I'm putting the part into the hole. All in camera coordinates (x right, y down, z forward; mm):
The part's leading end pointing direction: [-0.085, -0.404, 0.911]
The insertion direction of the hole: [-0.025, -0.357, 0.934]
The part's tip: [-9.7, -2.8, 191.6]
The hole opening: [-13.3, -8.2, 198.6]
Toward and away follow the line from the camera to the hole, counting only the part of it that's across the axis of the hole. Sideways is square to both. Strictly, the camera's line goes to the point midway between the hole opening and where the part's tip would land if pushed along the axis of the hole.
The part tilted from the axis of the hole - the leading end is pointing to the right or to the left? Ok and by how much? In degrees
4° left
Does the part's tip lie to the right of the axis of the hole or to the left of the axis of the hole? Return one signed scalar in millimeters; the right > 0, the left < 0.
3.6
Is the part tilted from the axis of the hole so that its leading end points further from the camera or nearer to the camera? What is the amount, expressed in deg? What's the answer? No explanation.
3° nearer
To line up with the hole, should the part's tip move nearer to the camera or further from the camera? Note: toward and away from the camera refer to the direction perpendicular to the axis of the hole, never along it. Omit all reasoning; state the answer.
nearer
